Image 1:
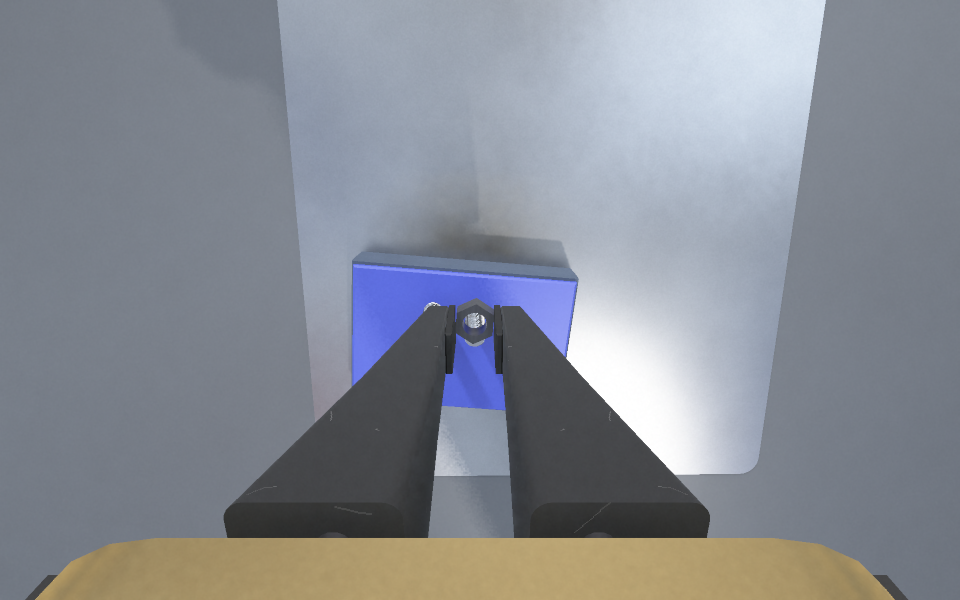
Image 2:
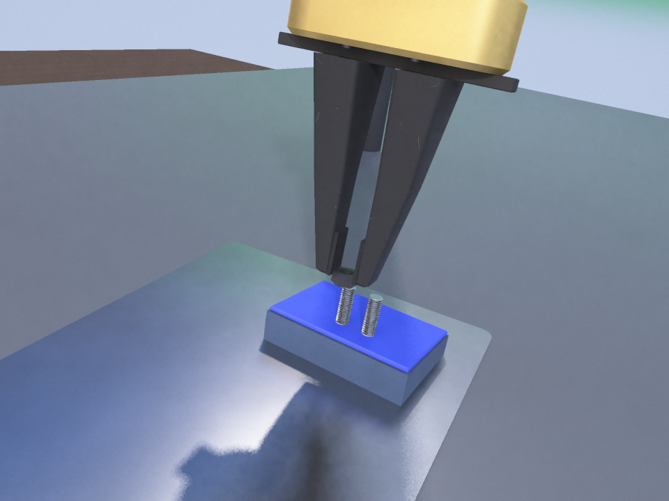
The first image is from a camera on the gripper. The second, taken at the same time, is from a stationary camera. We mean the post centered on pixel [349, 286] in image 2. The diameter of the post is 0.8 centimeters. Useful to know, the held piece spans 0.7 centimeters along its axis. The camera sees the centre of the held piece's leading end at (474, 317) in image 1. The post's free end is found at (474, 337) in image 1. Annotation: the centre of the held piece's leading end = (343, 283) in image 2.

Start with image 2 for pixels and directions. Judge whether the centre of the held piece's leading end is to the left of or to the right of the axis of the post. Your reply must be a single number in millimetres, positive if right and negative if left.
-3.5

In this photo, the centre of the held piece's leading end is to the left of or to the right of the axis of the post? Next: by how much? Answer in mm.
left, 3.5 mm

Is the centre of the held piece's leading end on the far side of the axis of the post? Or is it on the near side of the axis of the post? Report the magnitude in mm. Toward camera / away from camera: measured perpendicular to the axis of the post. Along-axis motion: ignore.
near side, 9.4 mm

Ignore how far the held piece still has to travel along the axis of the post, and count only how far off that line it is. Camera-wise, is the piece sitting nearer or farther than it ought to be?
nearer

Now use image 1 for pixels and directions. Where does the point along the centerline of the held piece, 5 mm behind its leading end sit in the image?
(474, 322)

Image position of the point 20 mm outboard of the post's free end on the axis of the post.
(474, 361)

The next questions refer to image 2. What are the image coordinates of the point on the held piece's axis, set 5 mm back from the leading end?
(345, 274)

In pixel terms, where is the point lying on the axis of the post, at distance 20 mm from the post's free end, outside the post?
(356, 253)

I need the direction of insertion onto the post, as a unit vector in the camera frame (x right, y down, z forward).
[-0.18, 0.92, 0.33]

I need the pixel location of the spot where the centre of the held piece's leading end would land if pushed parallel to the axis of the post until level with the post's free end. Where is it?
(342, 291)

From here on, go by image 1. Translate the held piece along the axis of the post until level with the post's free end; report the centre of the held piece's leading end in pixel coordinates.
(474, 312)

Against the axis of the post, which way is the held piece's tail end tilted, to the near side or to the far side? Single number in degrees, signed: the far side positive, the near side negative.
0
